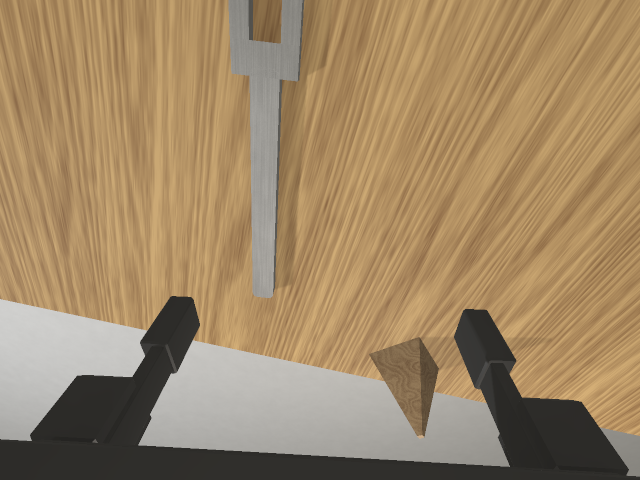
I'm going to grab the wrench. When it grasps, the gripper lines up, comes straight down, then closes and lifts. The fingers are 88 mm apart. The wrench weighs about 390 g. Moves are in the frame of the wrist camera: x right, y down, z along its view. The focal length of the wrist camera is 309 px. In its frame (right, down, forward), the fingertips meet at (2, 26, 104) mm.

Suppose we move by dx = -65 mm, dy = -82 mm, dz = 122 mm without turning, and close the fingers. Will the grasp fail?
No

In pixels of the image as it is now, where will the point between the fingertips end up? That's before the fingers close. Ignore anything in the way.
(234, 163)

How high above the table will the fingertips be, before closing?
3 mm
